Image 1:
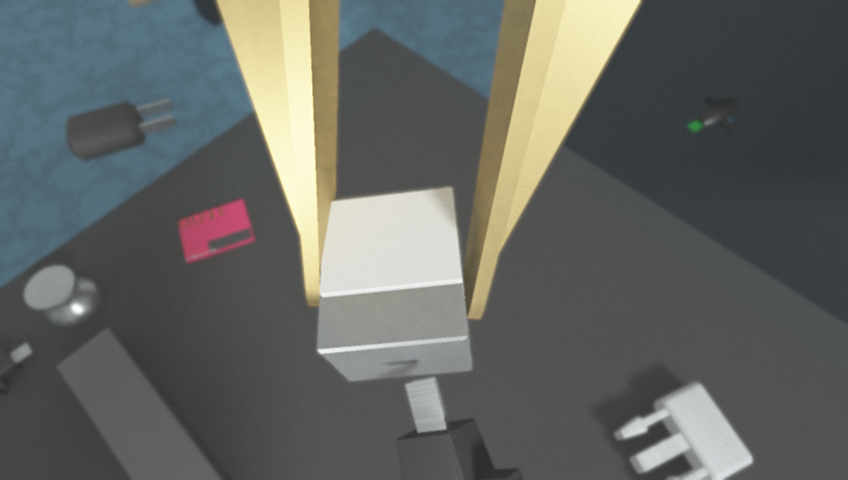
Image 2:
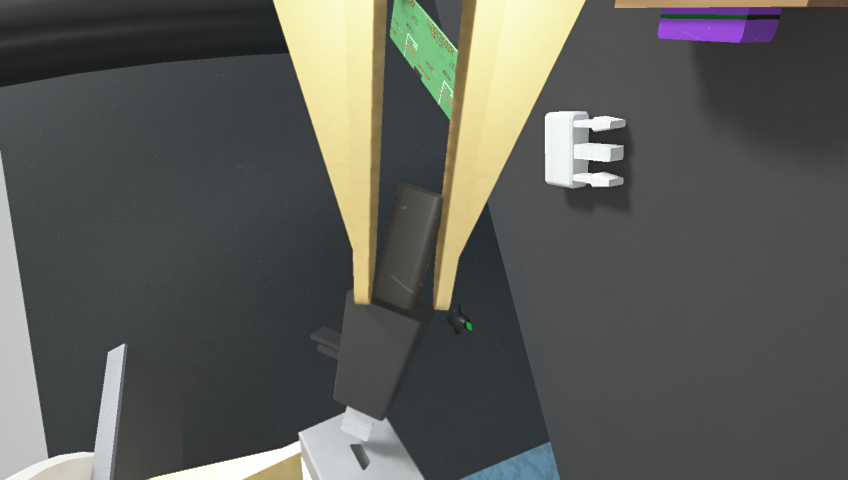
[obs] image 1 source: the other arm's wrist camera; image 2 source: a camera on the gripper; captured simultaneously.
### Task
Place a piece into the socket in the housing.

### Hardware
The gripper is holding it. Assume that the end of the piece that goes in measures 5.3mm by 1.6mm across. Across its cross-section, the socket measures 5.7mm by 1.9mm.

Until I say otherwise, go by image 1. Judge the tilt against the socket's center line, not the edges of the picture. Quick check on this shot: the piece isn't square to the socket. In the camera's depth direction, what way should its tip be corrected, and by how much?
Away from the camera, 19°
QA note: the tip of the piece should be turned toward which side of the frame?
Right
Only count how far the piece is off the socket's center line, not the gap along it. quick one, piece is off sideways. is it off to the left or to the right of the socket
to the right
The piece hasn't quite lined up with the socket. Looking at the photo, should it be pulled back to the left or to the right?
It should be pulled back to the left.
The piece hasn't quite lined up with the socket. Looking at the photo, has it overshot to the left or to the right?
It has overshot to the right.
